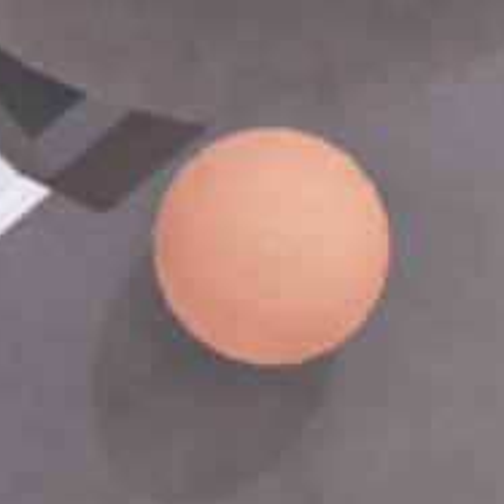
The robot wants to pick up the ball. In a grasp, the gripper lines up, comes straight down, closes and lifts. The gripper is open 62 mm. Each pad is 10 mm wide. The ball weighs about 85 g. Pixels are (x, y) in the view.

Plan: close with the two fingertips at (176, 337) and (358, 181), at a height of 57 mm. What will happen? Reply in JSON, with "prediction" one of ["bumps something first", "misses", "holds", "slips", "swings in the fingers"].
{"prediction": "slips"}
